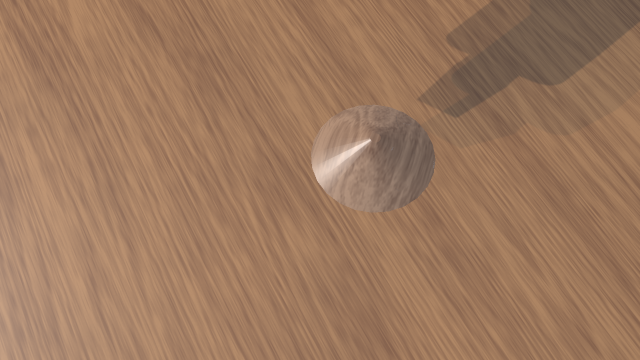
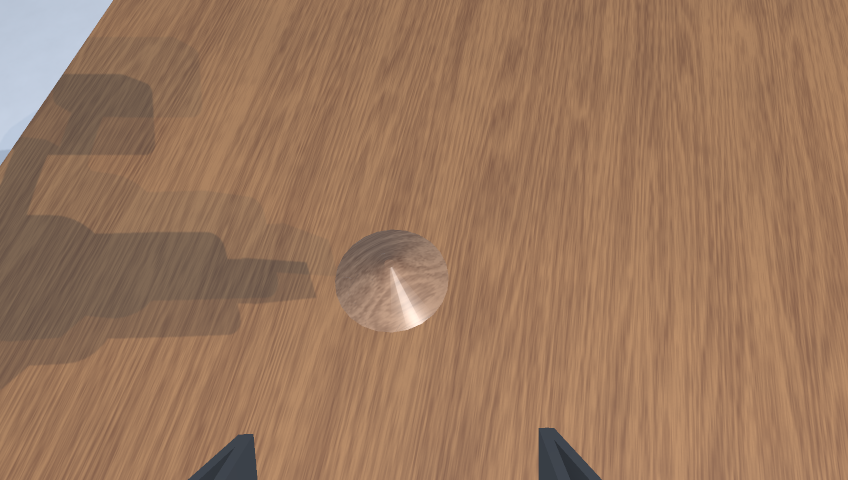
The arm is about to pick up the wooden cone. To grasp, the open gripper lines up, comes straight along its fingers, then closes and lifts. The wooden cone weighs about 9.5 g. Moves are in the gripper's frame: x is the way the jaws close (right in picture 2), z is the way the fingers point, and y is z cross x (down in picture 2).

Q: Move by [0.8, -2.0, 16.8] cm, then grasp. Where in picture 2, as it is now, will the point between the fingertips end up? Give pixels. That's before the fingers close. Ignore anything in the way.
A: [430, 238]

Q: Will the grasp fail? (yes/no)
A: yes
